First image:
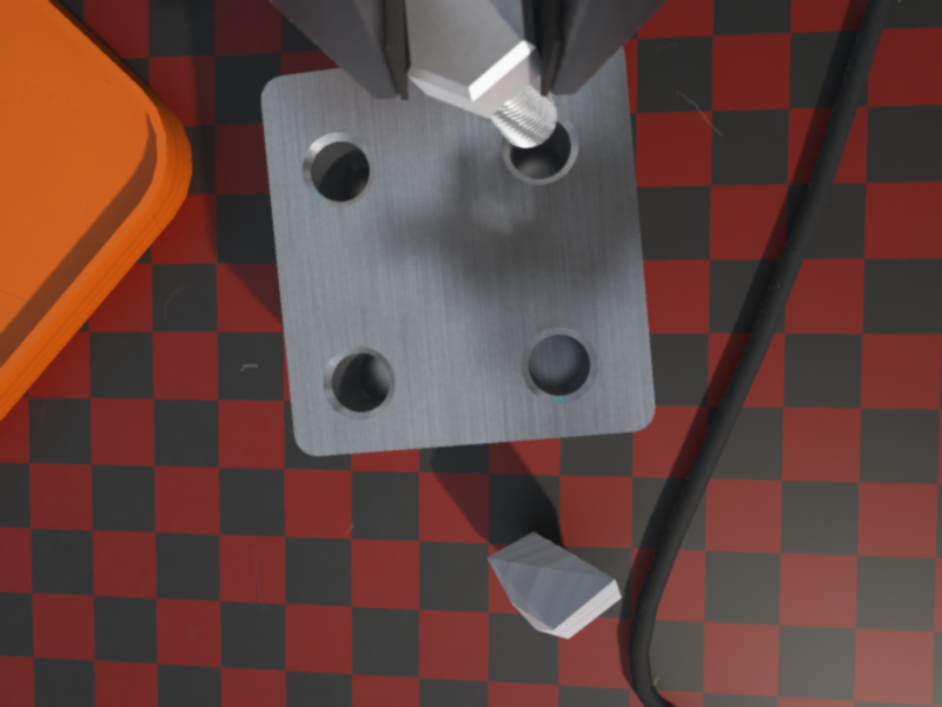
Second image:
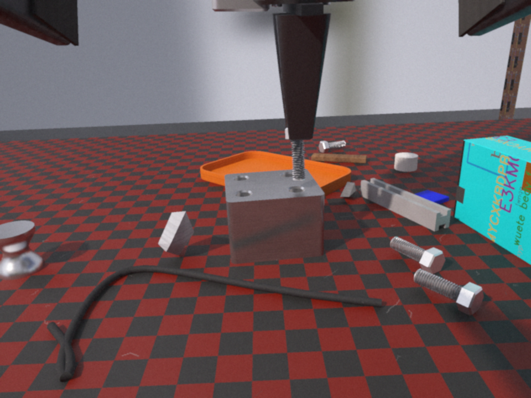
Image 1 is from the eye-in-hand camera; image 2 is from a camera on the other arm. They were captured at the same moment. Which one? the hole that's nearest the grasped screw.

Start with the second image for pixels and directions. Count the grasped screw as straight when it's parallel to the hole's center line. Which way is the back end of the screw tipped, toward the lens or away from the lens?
Away from the lens
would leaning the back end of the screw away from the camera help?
no
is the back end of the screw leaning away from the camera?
yes
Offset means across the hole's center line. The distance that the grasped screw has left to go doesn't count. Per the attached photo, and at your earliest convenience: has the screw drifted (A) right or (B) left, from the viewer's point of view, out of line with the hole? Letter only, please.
A
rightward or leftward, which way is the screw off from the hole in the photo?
rightward
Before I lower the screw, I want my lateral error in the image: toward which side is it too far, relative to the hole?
The right.
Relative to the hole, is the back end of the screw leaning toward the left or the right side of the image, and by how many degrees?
Toward the left side, 2 degrees
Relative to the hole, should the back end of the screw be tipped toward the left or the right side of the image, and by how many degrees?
Toward the right side, 2 degrees
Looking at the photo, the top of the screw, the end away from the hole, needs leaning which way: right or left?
right
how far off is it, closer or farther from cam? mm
farther, 2 mm
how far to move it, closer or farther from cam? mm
closer, 2 mm
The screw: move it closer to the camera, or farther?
Closer
